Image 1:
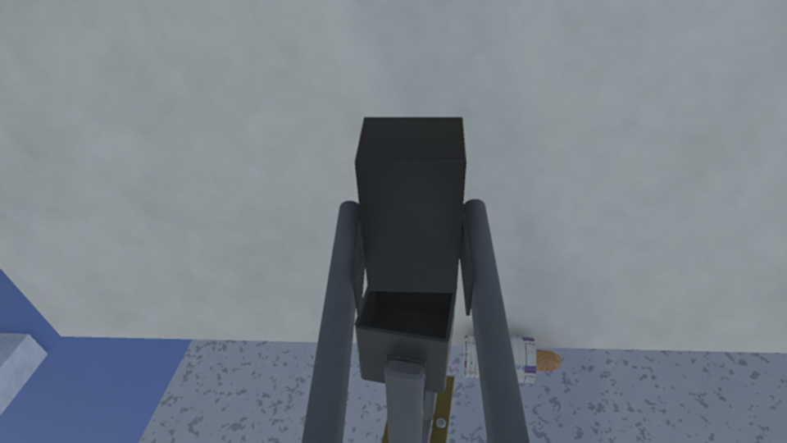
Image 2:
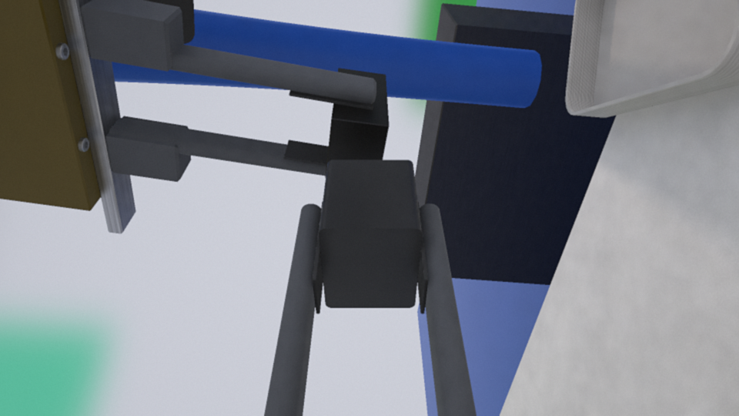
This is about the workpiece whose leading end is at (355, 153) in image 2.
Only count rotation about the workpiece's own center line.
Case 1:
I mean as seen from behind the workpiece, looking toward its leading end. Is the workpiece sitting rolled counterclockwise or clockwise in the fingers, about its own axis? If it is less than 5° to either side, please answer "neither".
neither

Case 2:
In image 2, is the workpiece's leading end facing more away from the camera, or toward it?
toward

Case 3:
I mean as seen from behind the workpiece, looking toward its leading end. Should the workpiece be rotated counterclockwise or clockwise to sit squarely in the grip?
counterclockwise

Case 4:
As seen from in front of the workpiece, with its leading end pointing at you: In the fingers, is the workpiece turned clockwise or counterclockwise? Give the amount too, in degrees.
counterclockwise, 2°
